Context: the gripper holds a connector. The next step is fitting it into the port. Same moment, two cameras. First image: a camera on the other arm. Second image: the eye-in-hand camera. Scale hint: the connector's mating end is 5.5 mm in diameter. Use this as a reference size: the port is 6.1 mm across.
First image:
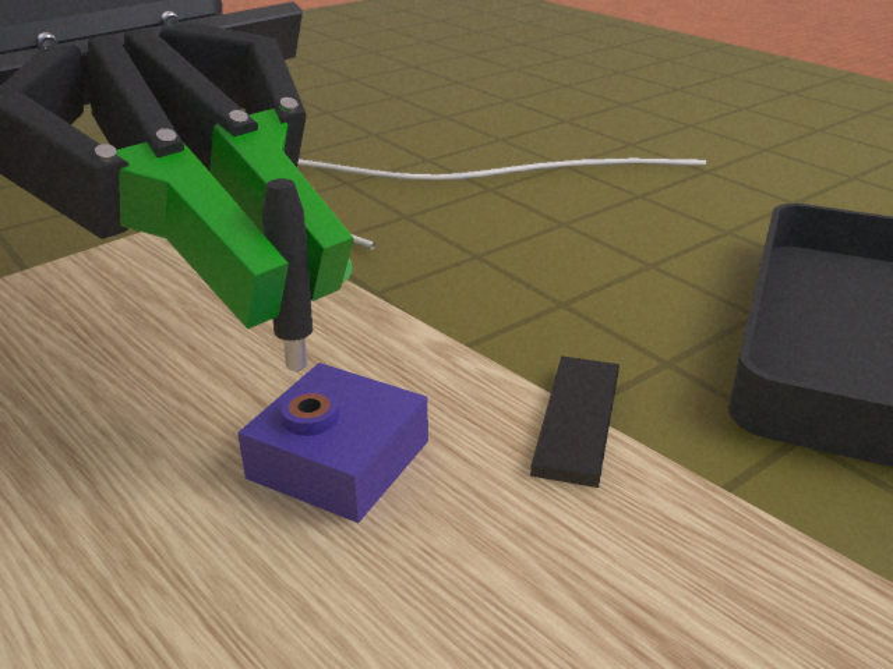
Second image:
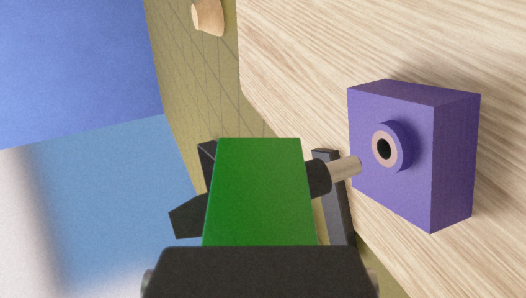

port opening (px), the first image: (309, 405)
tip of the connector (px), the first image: (296, 367)
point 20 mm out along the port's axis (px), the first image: (302, 341)
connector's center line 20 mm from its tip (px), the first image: (290, 298)
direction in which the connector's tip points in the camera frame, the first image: [-0.02, 0.85, 0.53]
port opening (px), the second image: (384, 148)
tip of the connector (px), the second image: (357, 163)
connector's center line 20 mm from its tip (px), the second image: (290, 186)
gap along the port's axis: 11 mm
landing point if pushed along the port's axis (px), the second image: (391, 153)
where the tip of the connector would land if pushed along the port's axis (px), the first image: (300, 401)
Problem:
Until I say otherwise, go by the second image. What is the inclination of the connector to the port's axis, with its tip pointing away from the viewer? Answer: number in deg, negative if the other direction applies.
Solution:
-1
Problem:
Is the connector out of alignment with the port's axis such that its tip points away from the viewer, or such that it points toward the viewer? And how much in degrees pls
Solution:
1 degree toward
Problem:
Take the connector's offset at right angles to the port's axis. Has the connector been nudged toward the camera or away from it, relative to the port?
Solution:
Toward it
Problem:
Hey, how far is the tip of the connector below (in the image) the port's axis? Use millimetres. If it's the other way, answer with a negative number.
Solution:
2
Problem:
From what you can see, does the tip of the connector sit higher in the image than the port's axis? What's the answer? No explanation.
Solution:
no
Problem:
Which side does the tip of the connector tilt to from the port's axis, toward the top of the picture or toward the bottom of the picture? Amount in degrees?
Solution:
1 degree up
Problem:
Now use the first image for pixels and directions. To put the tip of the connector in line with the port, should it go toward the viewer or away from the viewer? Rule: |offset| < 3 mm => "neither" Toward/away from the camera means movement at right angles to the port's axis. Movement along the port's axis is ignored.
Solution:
neither
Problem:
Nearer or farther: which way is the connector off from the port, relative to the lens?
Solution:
Farther
